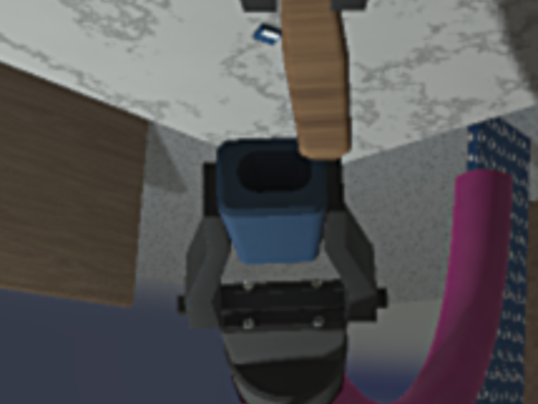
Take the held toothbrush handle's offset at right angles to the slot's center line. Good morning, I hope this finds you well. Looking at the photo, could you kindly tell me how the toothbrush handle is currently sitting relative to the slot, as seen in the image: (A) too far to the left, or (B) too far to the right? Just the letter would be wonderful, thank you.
B
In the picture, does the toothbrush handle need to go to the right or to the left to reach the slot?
It needs to go to the left.
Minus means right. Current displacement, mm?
-15.4 mm
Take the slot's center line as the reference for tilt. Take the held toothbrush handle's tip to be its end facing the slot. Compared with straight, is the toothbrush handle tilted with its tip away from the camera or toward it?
It's tilted with its tip toward the camera.
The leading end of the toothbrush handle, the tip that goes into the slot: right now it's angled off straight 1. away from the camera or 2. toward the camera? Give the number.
2
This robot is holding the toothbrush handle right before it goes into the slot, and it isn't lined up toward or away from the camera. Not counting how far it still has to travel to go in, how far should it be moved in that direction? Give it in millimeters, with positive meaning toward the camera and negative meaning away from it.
+3.2 mm
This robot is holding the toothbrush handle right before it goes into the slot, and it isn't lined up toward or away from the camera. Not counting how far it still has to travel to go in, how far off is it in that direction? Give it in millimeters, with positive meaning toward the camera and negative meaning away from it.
-3.2 mm
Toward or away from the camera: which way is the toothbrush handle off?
Away from the camera
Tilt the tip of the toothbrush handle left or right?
Left
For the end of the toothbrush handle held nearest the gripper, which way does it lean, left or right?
left
